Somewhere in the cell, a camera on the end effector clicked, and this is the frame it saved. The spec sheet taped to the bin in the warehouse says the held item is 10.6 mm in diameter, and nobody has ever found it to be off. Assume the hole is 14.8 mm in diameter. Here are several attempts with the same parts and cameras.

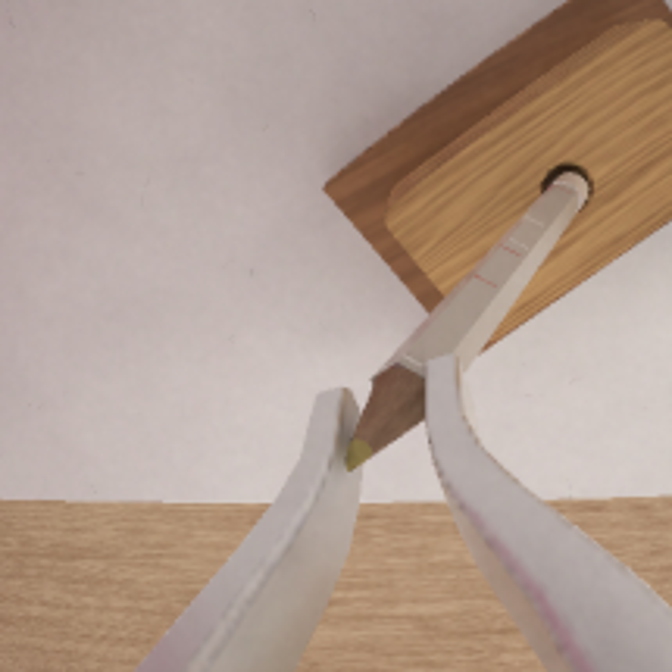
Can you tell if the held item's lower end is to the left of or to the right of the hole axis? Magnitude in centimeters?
0.08 cm right
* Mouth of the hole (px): (567, 188)
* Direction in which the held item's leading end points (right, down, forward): [0.37, -0.51, 0.78]

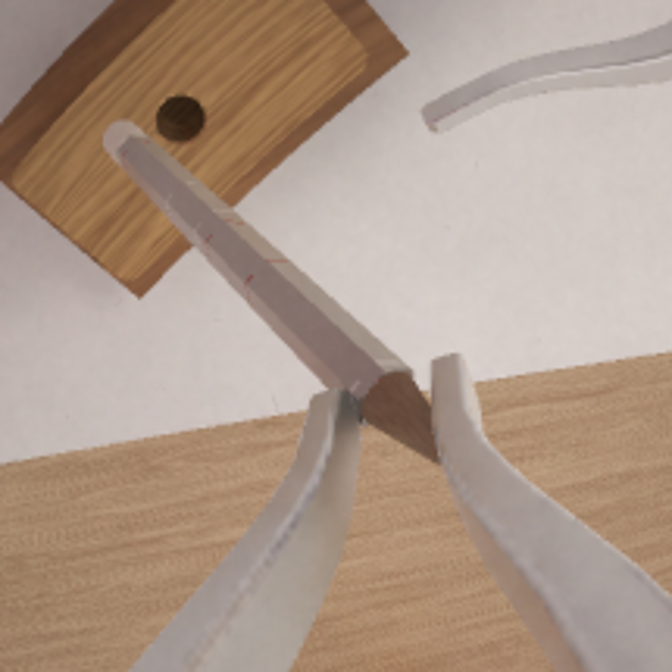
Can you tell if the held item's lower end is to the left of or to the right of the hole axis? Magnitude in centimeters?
1.62 cm left
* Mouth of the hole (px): (180, 119)
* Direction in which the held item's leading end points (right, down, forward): [-0.59, -0.58, 0.56]

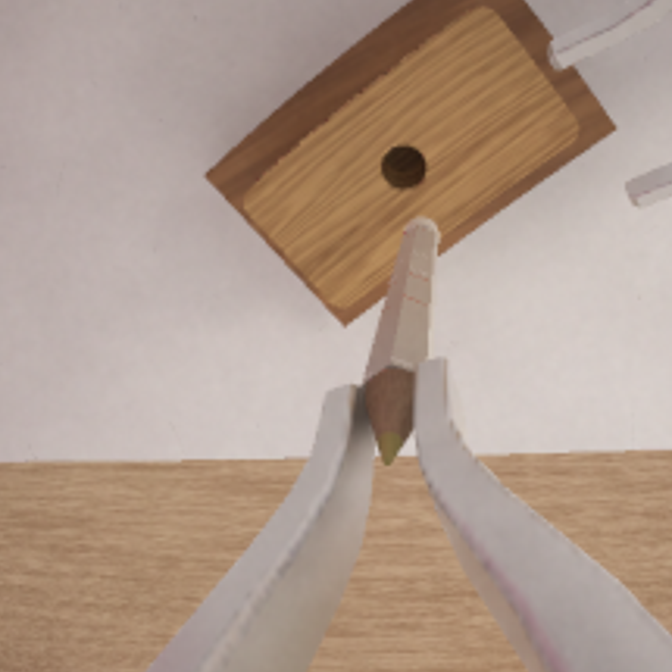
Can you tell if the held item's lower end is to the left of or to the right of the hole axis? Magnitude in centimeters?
0.56 cm right
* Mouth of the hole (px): (403, 167)
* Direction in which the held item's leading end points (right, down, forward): [0.04, -0.44, 0.90]

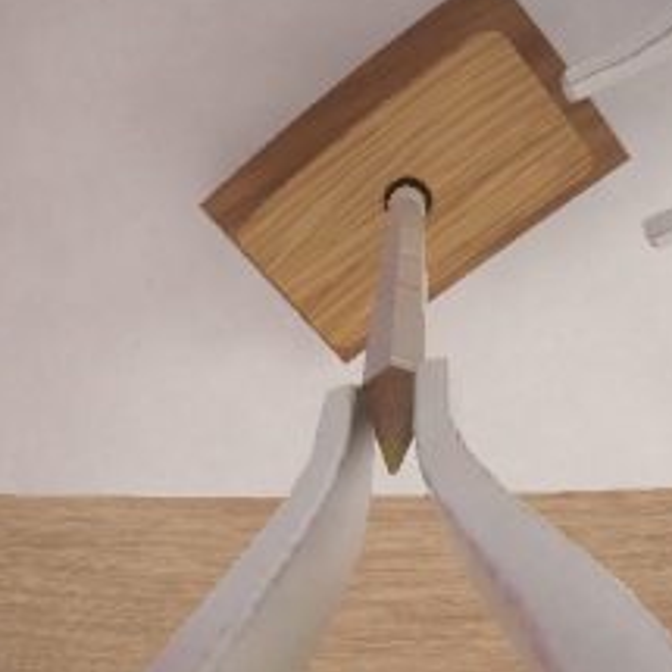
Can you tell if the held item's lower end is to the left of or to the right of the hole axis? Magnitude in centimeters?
0.00 cm
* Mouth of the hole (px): (407, 200)
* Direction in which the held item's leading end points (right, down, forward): [0.00, -0.50, 0.87]

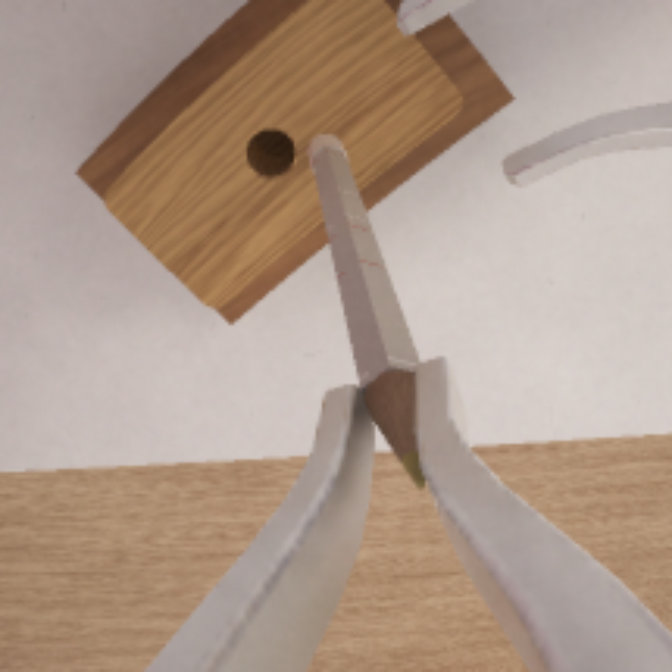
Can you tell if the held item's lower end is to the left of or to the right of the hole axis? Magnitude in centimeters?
1.66 cm right
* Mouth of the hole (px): (270, 153)
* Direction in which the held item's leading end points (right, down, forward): [-0.19, -0.60, 0.77]

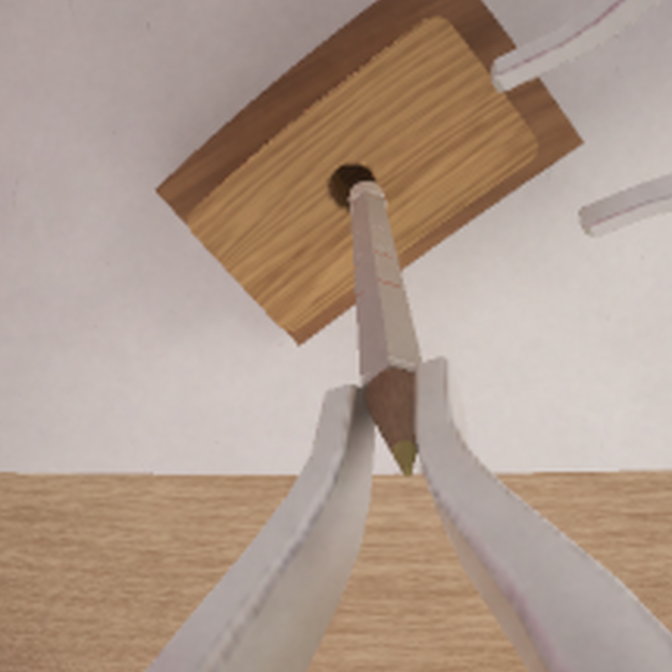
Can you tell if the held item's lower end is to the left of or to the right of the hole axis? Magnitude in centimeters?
0.47 cm right
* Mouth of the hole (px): (352, 186)
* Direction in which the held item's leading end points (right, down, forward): [-0.09, -0.51, 0.85]

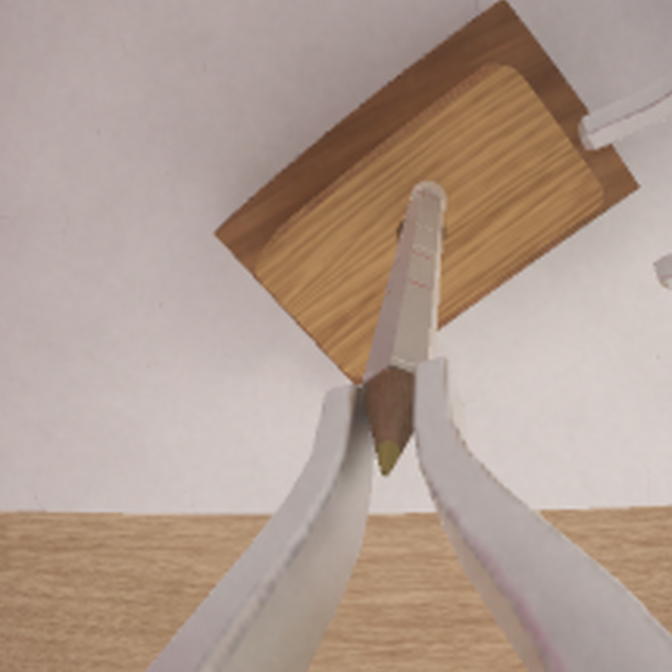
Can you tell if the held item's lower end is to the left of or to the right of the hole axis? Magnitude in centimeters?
0.20 cm right
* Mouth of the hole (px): (421, 234)
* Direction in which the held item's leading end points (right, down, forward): [0.05, -0.51, 0.86]

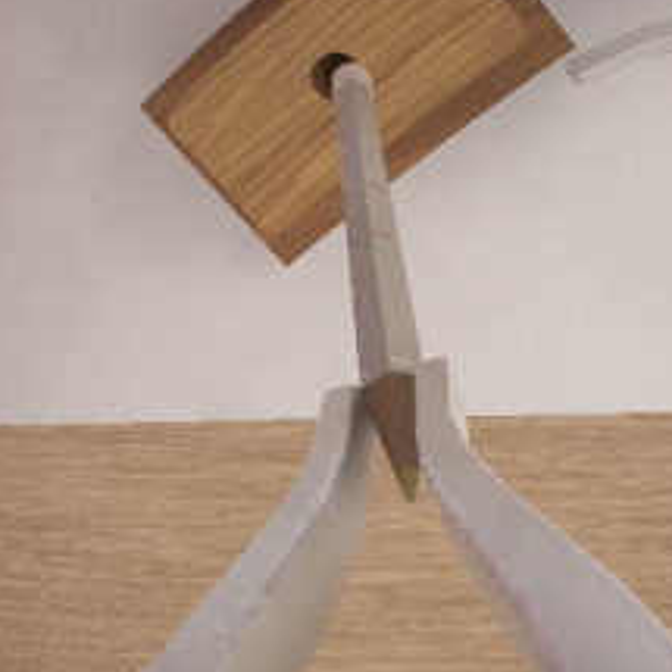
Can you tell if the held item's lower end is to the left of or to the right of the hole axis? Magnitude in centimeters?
0.61 cm right
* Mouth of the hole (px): (335, 75)
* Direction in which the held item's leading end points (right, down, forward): [-0.12, -0.73, 0.67]
